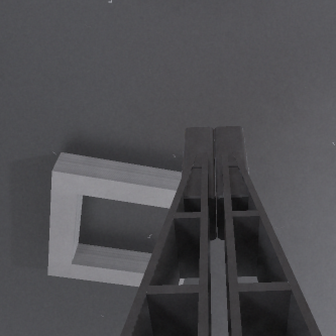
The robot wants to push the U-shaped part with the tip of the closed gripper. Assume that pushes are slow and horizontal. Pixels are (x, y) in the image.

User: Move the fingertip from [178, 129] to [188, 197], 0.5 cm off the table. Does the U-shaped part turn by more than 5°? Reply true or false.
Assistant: true
